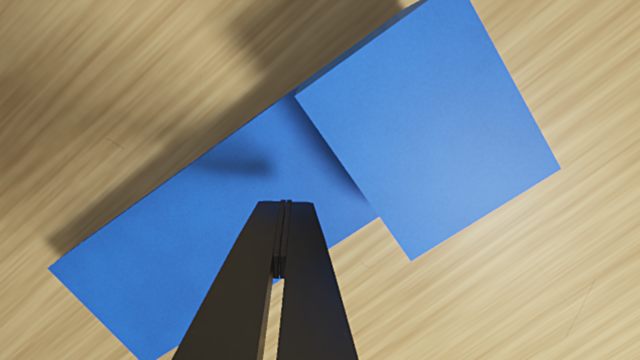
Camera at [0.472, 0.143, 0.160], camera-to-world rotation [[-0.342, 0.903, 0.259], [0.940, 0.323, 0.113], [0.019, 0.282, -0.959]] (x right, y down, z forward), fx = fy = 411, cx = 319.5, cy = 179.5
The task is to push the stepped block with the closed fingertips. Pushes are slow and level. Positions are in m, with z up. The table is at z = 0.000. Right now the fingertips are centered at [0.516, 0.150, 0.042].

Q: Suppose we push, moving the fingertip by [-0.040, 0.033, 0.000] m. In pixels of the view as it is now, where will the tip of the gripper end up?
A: [437, 122]

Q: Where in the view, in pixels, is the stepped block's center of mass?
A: [316, 173]

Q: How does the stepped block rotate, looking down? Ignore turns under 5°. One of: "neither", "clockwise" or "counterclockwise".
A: neither

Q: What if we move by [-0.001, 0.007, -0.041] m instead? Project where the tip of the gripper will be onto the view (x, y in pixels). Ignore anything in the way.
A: [309, 176]

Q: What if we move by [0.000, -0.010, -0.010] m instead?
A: [258, 189]

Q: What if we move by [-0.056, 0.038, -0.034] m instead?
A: [439, 73]

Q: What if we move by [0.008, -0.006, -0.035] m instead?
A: [269, 191]
